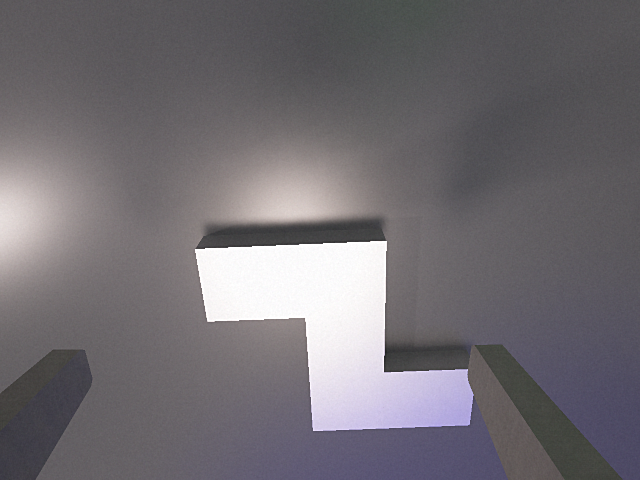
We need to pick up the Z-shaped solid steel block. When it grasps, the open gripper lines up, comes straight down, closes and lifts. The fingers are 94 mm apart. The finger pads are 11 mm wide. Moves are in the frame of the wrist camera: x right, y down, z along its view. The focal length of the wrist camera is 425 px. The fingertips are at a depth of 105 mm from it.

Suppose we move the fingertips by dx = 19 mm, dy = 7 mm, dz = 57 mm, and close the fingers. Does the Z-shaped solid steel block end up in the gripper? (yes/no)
yes
